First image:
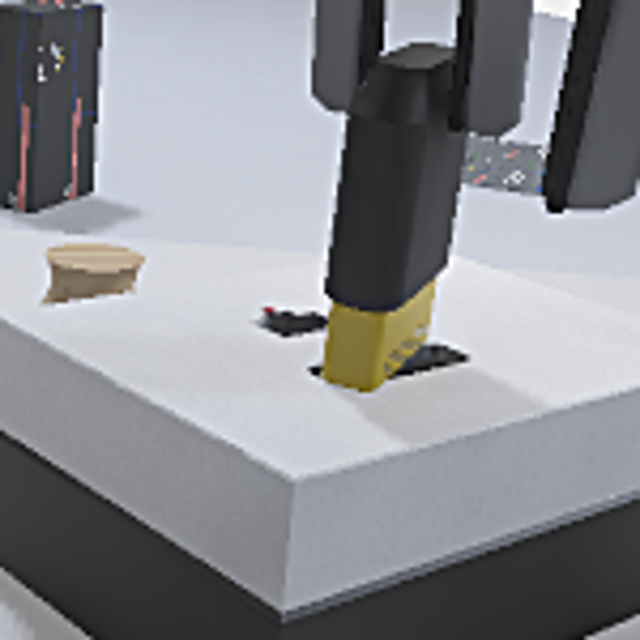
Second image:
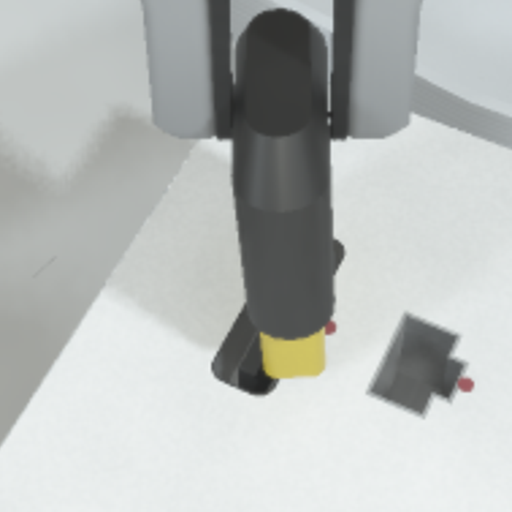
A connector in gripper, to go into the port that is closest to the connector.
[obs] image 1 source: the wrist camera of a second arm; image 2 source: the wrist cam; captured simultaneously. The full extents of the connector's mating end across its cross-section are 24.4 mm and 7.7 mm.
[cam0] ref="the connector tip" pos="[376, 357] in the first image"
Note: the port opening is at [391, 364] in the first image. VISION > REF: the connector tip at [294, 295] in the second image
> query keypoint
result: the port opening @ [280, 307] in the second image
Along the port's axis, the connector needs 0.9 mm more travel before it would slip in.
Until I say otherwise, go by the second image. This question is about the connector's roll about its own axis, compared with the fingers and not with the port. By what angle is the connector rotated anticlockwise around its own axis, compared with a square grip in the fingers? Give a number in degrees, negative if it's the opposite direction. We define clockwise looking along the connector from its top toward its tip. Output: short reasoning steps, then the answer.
Across its tip, its midline runs from [264, 296] to [324, 294]
Square in the fingers, that would run from [264, 296] to [324, 294]
So it's rolled about 0°
So: 0
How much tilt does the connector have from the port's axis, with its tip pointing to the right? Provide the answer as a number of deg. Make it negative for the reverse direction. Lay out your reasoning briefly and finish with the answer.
Tip at [294, 295]
30 mm back along its center line: [283, 144]
If it were straight, that would be at [298, 154]
The difference has a component of 15.5 px to the left
At about 8.95 px/mm, that's 15.5 / 8.95 = 1.7 mm
Its top leans asin(1.7 / 30) = 3° that way, so its tip points to the right
So: 3
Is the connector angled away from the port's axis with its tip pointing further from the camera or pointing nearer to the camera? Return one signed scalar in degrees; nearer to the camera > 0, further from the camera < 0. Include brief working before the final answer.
If it were straight, the connector would be seen about 31° from end-on
It's seen about 34° from end-on
Its top leans 34 - 31 = 3° further from the camera, so its tip points nearer to the camera
So: 3
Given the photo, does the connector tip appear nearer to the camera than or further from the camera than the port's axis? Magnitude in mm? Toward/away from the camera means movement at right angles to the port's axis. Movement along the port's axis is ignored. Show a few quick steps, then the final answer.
The second image: tip at [294, 295], port at [280, 307]
The first image: tip at [376, 357], port at [391, 364]
Let g be the gap along the axis, d the offset away from the second image's camera, and s the offset to the right in the second image
s ≈ 1.8 mm
In the second image it looks 1.5 mm out along the axis: 0.51 g + 0.86 d - 0.01 s = 1.5
In the first image it looks 0.6 mm out along the axis: 0.95 g - 0.31 d + 0.1 s = 0.6
Solving: g = 0.9 mm, d = 1.3 mm
So: Further, 1.3 mm
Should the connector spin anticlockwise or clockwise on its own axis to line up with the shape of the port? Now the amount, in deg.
Clockwise, 26°
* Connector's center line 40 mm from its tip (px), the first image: [418, 69]
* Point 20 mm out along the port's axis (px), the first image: [406, 221]
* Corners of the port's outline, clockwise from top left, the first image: [303, 369], [432, 341], [474, 359], [345, 388]
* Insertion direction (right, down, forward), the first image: [-0.08, 0.97, 0.23]
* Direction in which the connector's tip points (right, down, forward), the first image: [-0.10, 0.95, 0.30]
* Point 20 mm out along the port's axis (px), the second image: [281, 219]
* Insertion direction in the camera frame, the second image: [-0.01, 0.61, 0.79]
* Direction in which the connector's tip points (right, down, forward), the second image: [0.05, 0.65, 0.76]
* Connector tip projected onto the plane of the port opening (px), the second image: [294, 299]
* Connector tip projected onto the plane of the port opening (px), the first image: [375, 363]
